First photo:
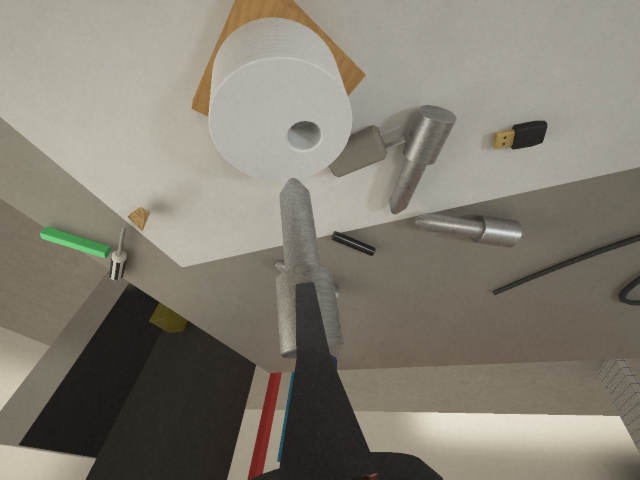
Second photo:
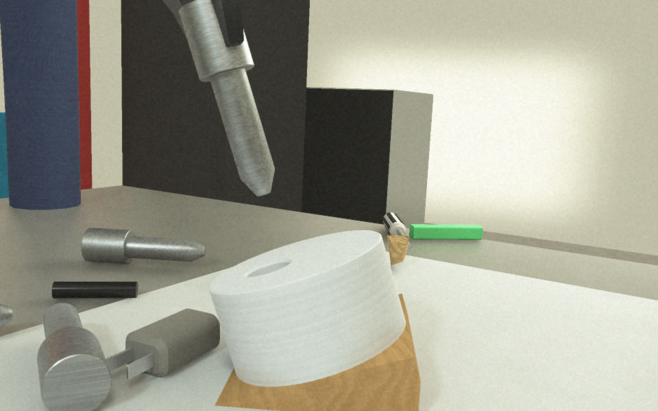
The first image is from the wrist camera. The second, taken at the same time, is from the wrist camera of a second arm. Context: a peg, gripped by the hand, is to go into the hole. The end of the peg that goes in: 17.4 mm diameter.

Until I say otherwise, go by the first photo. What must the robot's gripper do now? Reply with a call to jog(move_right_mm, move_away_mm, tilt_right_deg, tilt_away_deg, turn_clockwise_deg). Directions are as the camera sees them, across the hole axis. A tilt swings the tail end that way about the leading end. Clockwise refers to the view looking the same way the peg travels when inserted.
jog(11.1, -2.4, 1, -1, 0)
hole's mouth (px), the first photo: (304, 137)
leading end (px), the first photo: (293, 181)
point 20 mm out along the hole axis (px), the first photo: (308, 159)
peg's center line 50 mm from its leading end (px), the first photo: (302, 258)
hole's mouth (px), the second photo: (268, 267)
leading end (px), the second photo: (263, 194)
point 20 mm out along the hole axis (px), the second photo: (255, 228)
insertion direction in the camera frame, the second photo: [0.28, 0.95, 0.13]
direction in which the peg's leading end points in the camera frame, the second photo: [0.28, 0.95, 0.11]
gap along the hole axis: 33.8 mm
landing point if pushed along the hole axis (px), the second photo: (283, 259)
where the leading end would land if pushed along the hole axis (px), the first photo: (287, 143)
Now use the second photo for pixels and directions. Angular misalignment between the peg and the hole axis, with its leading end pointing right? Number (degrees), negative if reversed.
-0.2
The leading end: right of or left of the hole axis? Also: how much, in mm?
right, 8.4 mm
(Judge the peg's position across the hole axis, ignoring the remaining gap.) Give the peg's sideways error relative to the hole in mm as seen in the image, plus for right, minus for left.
+8.4 mm
